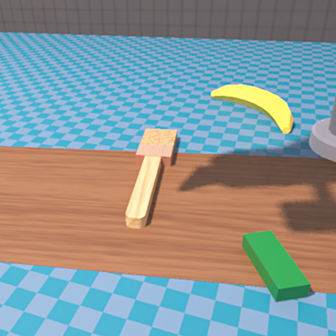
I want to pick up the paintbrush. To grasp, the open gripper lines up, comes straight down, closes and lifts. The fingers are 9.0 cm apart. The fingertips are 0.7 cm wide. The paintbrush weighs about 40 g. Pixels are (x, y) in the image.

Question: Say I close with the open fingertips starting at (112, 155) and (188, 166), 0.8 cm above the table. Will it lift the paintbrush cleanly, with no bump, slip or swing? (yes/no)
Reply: yes
